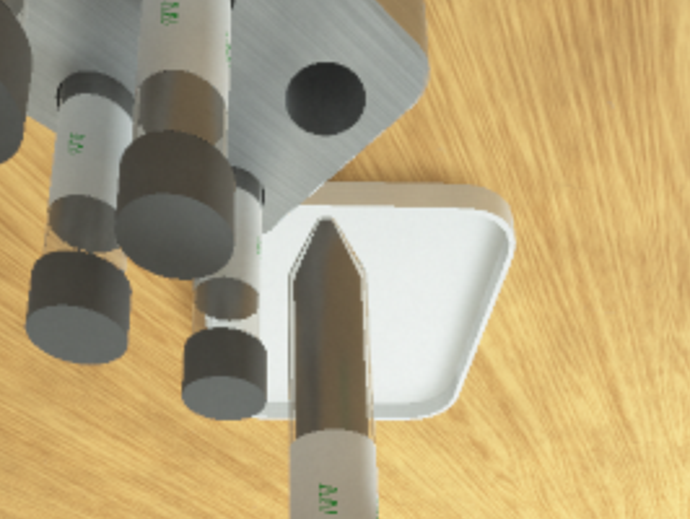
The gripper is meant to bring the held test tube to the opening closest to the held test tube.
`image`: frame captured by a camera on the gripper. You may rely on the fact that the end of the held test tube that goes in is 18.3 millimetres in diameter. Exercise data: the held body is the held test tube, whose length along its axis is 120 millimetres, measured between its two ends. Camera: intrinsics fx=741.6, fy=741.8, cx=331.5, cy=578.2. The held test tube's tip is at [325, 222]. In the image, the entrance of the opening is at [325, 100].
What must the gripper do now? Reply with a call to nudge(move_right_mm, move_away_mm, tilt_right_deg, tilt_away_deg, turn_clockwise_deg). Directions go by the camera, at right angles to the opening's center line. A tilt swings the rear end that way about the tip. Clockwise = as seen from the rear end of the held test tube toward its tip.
nudge(0.6, -0.2, 0, 0, 0)
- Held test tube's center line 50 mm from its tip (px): [331, 410]
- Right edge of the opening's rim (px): [365, 99]
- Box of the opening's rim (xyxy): [285, 62, 365, 135]
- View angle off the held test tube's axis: 47°
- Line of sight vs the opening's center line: 40°
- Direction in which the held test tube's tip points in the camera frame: [-0.03, -0.95, 0.30]
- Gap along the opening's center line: 37.1 mm
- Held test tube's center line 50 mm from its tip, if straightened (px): [330, 410]
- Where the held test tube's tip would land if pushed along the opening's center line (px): [323, 101]
